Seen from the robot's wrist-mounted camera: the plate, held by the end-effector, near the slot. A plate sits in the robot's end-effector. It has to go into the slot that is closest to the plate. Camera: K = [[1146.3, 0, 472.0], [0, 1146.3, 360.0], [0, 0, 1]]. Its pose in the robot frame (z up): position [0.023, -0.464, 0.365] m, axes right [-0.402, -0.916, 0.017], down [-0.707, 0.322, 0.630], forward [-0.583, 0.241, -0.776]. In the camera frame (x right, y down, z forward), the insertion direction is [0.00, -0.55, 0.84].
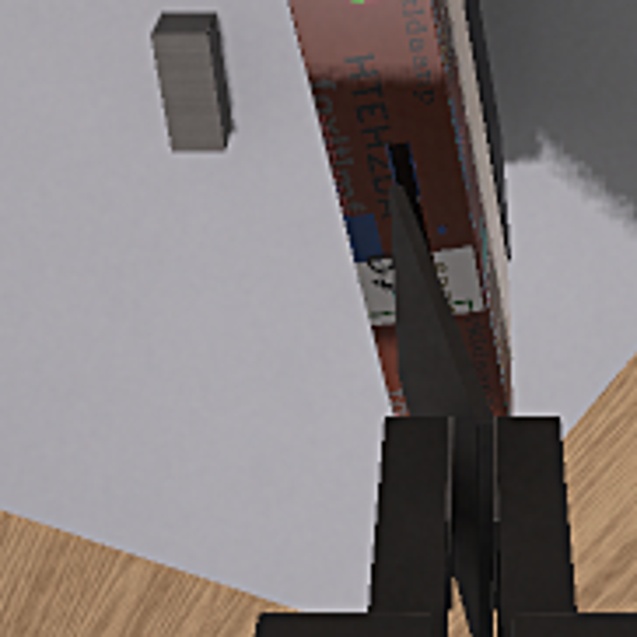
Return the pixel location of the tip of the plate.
(400, 284)
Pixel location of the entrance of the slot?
(416, 233)
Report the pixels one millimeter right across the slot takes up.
4.9
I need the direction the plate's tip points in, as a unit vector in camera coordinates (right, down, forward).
[-0.20, -0.50, 0.84]
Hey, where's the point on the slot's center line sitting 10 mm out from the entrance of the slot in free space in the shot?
(414, 256)
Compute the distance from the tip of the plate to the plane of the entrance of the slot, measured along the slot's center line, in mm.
34.1 mm
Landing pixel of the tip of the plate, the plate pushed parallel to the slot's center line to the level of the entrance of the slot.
(409, 201)
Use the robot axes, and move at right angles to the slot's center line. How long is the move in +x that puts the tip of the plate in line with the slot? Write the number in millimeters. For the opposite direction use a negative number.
-7.1
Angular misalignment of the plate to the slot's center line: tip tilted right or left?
left
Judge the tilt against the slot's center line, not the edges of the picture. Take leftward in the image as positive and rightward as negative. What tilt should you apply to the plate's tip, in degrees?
-11°
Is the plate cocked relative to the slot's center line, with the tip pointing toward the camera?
no
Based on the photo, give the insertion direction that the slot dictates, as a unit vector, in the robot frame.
[-0.10, 0.03, -0.99]
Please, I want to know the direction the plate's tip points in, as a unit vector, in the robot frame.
[-0.06, 0.22, -0.97]
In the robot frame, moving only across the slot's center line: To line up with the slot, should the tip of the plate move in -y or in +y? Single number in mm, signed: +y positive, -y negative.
1.6
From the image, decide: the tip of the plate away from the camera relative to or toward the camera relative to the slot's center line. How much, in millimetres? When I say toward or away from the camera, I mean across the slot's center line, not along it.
toward, 6.9 mm
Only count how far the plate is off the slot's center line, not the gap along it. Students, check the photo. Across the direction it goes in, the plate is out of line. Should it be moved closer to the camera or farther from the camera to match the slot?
Farther
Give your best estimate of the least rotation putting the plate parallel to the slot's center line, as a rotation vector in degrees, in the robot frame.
[-11, 2, 1]
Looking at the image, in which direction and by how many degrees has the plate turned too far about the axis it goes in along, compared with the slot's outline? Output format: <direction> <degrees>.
clockwise 10
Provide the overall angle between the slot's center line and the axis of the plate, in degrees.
12°
